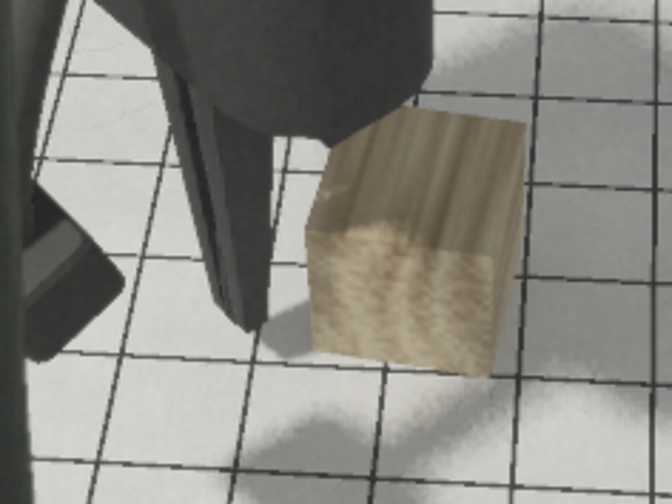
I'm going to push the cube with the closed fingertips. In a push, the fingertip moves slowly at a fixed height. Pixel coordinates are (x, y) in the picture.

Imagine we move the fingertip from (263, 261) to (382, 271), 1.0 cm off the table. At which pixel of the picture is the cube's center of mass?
(418, 238)

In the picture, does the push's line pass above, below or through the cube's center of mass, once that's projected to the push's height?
Through it

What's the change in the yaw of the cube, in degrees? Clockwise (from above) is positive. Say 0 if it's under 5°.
0
